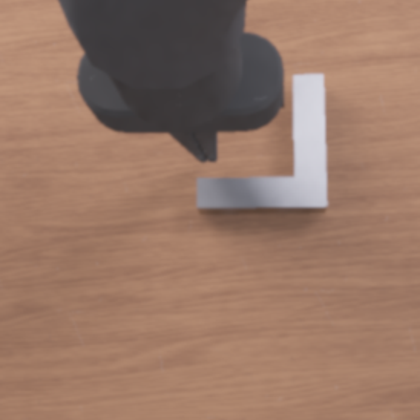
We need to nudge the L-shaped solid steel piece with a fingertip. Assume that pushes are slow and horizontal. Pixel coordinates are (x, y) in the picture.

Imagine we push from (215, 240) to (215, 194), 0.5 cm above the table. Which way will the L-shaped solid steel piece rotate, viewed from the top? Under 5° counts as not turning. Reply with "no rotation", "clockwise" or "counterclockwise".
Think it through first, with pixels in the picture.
In the picture, it goes mostly up.
The center of mass is at (283, 165).
The push's line passes left of the center of mass.
Pushing up, left of the center of mass, turns it clockwise.
Answer: clockwise
